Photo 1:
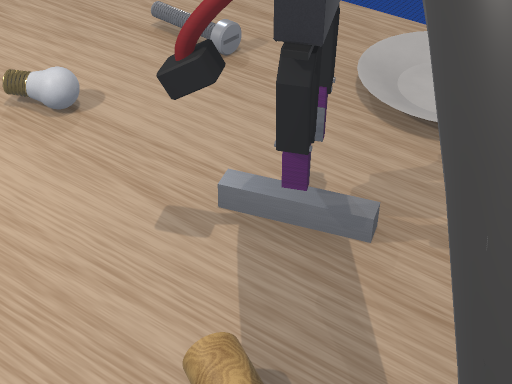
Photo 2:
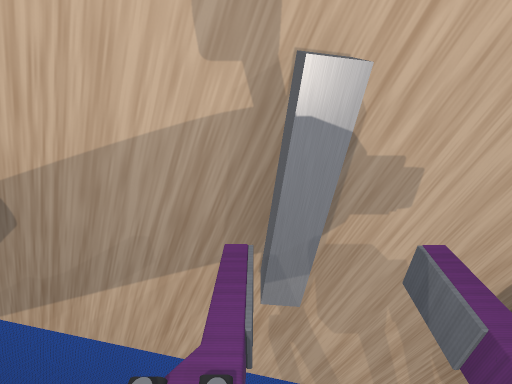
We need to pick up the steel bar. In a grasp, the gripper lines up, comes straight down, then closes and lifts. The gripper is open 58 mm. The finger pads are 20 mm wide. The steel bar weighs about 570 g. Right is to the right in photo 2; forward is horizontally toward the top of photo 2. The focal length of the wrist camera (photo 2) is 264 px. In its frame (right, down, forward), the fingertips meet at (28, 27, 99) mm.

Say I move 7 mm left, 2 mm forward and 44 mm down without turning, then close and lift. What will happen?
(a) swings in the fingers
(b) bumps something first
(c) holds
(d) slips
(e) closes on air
c

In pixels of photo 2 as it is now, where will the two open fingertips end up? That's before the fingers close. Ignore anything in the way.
(241, 197) and (354, 197)

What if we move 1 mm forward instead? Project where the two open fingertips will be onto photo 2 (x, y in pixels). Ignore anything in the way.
(253, 261) and (409, 262)

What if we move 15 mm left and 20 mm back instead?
(218, 299) and (358, 299)

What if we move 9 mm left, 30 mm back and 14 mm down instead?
(236, 287) and (357, 288)

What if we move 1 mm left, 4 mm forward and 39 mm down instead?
(252, 200) and (370, 201)

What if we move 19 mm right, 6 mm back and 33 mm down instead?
(293, 223) and (411, 224)

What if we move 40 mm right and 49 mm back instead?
(340, 339) and (464, 340)
